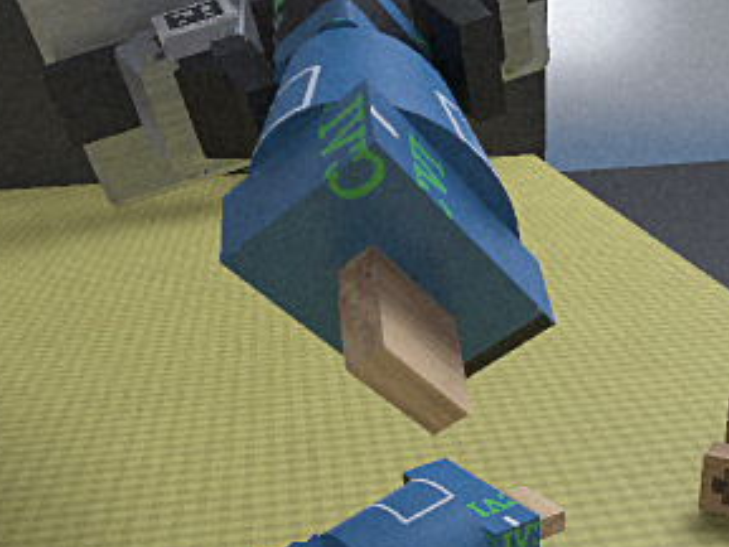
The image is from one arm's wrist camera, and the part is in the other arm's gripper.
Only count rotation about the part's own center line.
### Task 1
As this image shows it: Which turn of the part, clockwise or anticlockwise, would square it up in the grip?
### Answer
Clockwise
